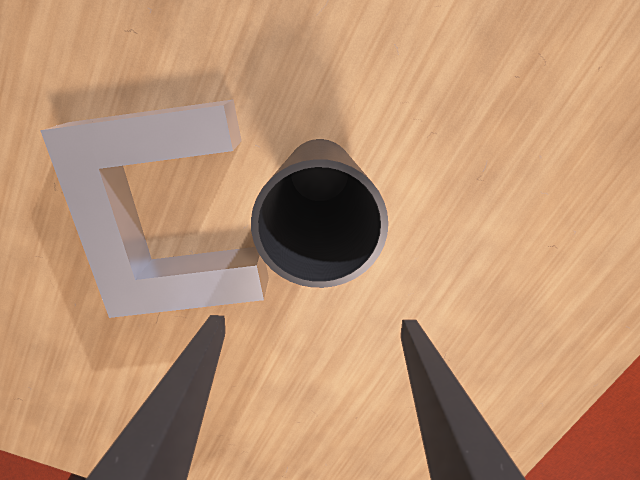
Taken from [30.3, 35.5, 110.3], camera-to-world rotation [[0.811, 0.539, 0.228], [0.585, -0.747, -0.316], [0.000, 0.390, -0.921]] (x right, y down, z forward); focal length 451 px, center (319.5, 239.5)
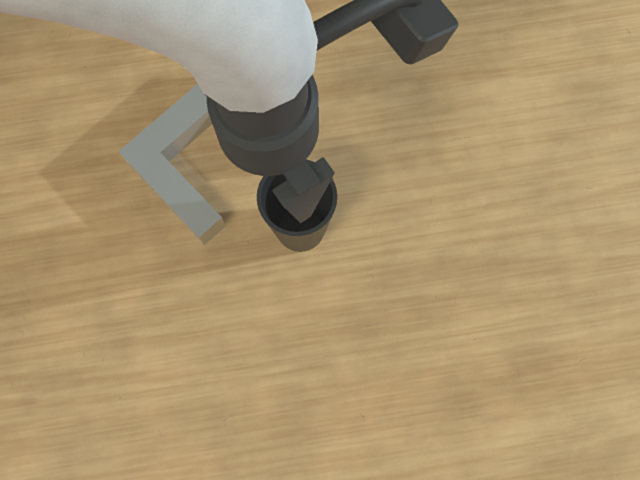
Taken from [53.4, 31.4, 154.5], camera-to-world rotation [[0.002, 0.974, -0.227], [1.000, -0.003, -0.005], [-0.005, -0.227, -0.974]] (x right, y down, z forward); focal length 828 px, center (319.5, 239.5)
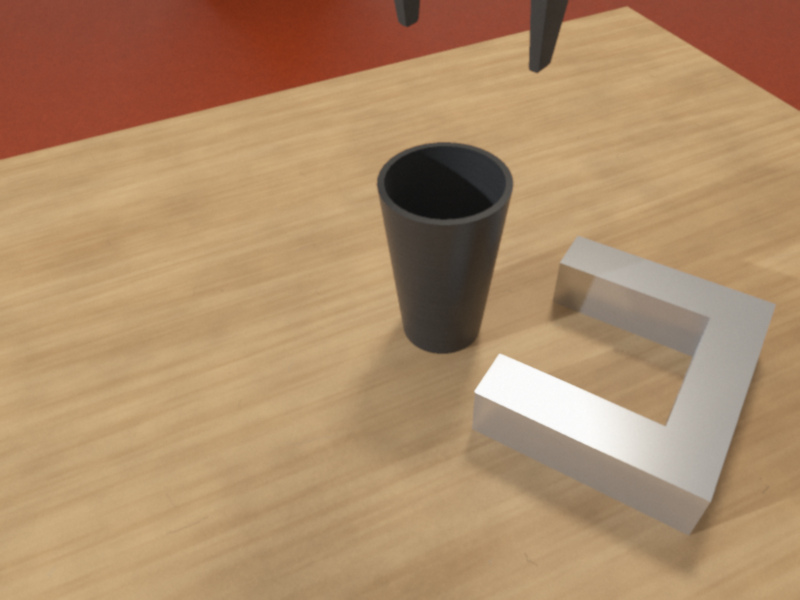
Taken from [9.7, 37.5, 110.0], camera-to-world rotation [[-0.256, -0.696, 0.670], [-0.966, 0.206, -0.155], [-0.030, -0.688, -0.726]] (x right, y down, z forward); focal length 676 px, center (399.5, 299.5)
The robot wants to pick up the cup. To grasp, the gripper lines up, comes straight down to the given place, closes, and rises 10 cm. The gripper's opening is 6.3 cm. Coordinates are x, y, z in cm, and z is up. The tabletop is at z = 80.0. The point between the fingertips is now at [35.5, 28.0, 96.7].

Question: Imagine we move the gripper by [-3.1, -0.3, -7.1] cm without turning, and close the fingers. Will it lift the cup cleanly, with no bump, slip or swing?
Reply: Yes

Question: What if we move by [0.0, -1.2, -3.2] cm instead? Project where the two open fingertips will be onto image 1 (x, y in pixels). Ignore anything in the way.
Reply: [225, 301] and [370, 304]

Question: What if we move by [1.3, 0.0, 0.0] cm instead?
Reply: [254, 341] and [427, 344]

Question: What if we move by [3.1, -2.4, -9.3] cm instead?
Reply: [280, 288] and [389, 290]

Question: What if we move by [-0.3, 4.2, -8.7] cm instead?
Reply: [295, 167] and [420, 170]

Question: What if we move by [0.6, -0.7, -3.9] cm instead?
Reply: [245, 293] and [387, 296]

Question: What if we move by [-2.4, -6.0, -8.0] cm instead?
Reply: [159, 295] and [273, 298]

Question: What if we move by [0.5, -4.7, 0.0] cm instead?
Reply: [173, 412] and [333, 415]

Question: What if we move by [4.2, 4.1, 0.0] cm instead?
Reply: [390, 302] and [569, 306]
